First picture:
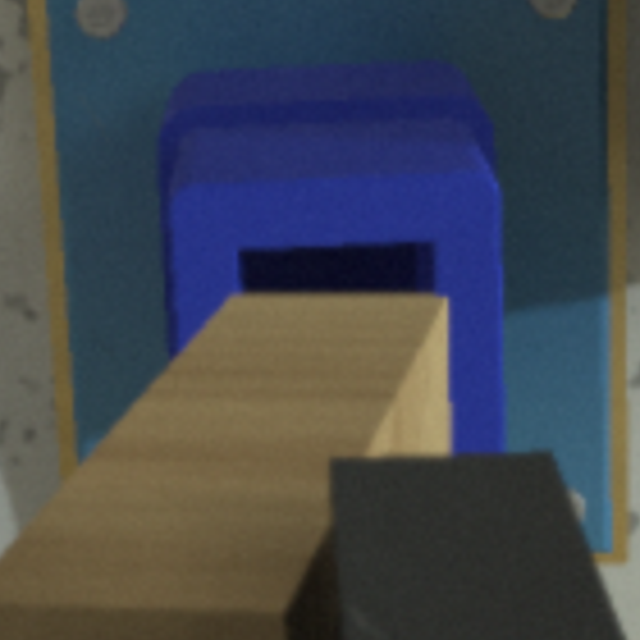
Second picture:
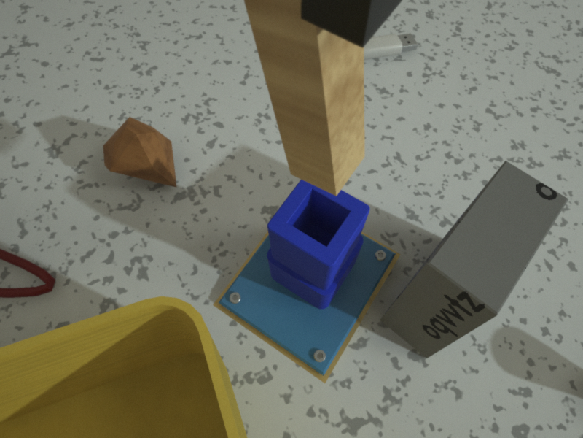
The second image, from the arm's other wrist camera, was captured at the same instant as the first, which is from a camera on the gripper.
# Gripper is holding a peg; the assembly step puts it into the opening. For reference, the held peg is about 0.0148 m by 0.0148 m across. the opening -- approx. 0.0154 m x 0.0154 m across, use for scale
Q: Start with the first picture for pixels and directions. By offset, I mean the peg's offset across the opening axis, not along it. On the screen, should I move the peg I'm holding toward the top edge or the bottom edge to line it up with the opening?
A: bottom
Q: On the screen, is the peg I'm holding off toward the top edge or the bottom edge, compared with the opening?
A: top
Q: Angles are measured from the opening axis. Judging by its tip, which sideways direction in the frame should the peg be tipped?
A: Left
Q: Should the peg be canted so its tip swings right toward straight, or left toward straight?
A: Left
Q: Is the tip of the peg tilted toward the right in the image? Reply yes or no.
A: yes
